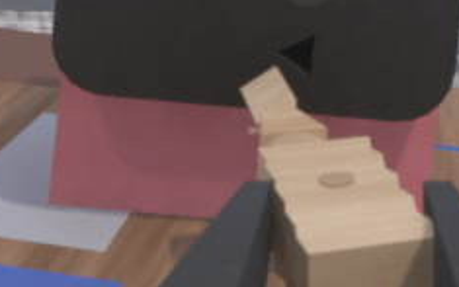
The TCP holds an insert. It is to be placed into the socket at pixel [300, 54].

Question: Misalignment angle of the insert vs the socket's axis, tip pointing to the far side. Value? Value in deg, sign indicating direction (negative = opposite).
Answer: -2
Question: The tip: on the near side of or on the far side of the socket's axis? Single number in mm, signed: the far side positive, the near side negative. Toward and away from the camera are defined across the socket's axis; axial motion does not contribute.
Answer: 3
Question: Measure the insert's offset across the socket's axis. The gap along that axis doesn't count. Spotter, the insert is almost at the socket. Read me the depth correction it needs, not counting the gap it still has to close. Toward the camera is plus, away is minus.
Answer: +3 mm
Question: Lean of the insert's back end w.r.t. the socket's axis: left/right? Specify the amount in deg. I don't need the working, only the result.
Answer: 12° right
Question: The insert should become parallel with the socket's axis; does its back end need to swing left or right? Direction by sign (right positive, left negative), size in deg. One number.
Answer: -12
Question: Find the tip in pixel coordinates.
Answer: (263, 86)
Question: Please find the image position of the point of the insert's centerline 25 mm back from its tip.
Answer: (294, 143)
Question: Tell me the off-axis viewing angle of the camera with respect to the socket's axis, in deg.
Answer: 16
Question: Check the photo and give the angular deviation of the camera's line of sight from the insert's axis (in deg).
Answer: 22
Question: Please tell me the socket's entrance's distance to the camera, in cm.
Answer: 18.7 cm
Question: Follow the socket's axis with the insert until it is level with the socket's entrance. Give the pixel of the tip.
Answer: (265, 68)
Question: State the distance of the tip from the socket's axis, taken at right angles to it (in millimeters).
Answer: 7
